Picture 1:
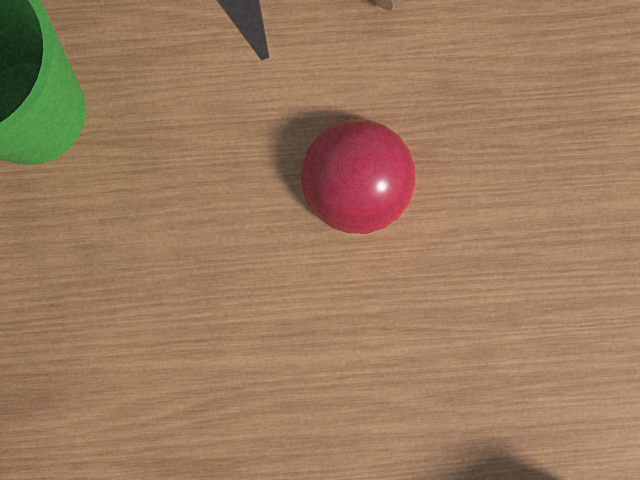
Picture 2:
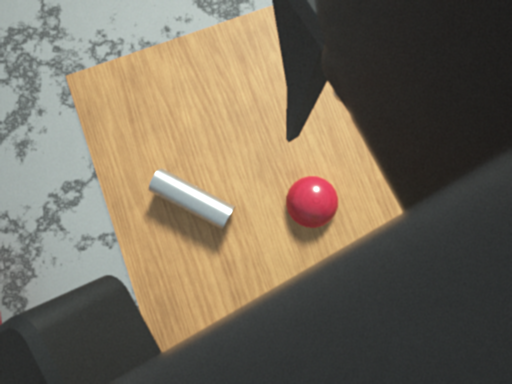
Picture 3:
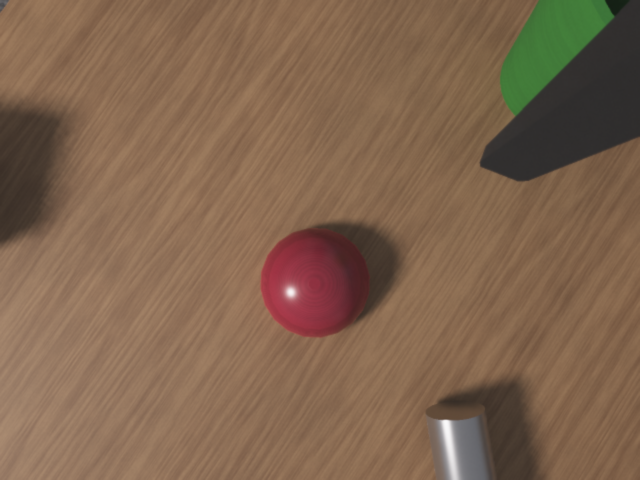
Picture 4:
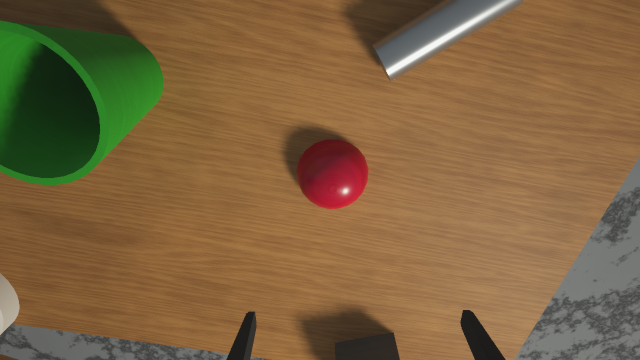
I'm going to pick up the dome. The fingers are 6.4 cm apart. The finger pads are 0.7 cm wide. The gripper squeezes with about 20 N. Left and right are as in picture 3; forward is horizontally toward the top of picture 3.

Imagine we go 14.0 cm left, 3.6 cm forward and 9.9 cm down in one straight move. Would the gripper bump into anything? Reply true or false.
false
